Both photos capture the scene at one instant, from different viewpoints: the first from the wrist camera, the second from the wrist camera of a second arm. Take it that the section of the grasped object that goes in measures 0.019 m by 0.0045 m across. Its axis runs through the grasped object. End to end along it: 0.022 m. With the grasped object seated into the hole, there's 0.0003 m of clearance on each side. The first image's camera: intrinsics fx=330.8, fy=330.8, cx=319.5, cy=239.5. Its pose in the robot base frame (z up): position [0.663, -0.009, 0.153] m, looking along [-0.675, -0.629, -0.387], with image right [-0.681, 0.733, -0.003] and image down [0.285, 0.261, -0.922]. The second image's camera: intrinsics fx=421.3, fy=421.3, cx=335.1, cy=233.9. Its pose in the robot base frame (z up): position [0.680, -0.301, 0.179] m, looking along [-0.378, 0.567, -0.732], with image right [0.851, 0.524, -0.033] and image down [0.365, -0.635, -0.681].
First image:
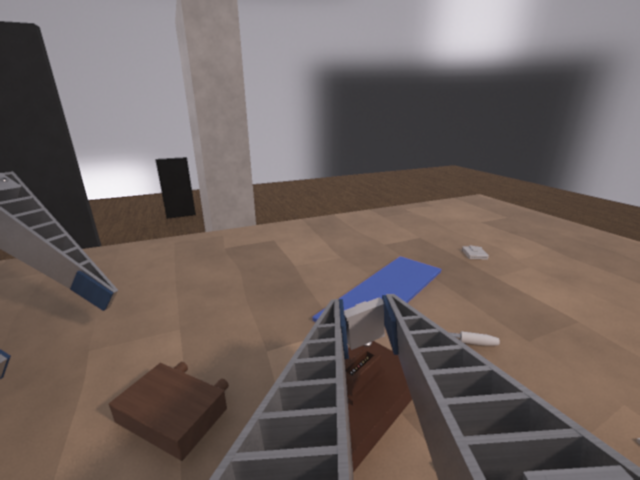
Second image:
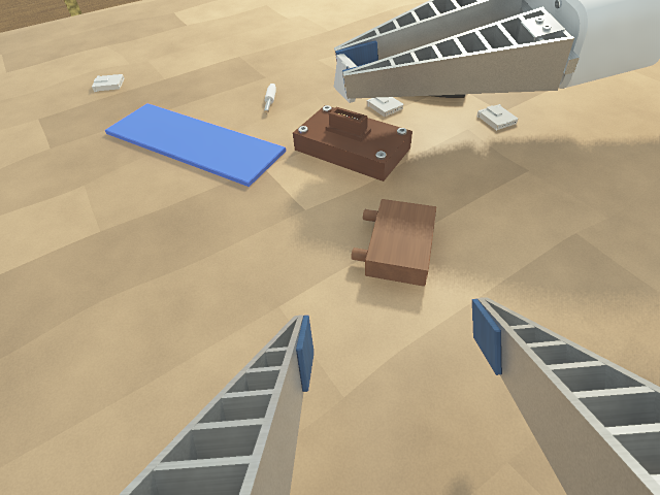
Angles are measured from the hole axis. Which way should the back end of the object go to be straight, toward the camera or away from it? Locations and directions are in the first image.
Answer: Away from the camera, by 9°.

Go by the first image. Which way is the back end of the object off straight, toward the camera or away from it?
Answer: Toward the camera, by 9°.

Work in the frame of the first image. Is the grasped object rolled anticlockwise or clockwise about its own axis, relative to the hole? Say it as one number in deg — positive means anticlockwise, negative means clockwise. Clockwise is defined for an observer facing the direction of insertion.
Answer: -26

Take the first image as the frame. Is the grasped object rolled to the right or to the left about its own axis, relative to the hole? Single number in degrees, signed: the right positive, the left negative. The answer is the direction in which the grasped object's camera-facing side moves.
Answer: -26

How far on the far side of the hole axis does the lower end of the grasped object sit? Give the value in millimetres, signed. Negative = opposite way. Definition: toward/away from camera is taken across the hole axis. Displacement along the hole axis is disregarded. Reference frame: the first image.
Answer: 2

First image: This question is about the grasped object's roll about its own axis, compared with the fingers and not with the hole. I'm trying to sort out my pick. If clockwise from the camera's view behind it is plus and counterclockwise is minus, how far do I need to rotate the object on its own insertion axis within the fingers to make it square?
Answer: 21°

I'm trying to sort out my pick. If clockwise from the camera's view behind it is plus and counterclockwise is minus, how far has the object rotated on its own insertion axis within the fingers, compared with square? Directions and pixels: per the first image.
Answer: -21°

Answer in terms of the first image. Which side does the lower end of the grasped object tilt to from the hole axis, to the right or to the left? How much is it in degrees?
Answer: right, 5°

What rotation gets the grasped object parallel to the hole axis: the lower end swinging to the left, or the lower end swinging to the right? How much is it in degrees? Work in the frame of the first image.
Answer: left, 5°
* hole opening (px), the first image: (359, 362)
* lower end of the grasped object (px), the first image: (366, 340)
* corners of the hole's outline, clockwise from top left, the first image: (344, 370), (366, 350), (374, 355), (352, 375)
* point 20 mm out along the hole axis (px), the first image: (361, 331)
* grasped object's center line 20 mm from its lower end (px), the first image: (364, 310)
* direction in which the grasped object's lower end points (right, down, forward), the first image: [0.12, 0.86, 0.50]
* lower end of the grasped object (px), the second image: (344, 94)
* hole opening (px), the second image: (348, 114)
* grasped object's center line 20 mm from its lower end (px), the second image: (348, 66)
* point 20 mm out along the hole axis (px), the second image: (347, 86)
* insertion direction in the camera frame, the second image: [0.03, 0.68, 0.73]
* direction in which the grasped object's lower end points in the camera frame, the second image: [-0.12, 0.61, 0.78]
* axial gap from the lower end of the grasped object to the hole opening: 13 mm
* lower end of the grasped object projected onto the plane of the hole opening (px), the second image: (344, 112)
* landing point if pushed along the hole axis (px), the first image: (364, 360)
